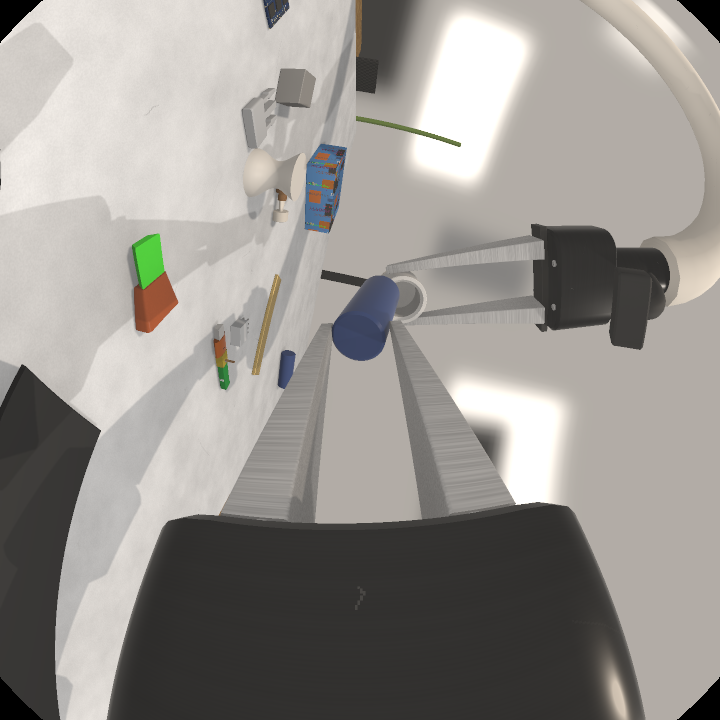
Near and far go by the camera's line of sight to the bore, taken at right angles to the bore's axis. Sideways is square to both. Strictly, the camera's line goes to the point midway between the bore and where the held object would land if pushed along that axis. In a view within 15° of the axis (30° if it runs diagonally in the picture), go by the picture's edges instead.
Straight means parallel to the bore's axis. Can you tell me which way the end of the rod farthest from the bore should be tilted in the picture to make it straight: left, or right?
Right
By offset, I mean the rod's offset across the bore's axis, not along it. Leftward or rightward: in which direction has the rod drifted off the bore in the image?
Leftward
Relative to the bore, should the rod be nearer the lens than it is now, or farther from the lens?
Farther
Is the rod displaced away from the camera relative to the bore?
No
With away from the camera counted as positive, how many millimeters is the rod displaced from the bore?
-12.4 mm
